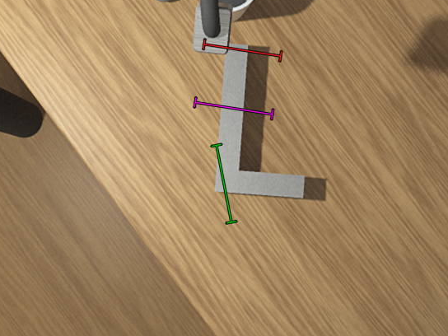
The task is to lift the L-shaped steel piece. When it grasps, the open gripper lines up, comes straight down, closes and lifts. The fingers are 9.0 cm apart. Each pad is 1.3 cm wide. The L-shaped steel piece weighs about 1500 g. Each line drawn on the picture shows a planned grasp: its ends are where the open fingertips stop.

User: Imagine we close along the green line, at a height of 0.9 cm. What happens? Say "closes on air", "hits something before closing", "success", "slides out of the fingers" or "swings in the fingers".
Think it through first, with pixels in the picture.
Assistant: Open fingertips: (216, 145) and (231, 222)
Way in: a finger hits the L-shaped steel piece at (218, 142).
Answer: hits something before closing
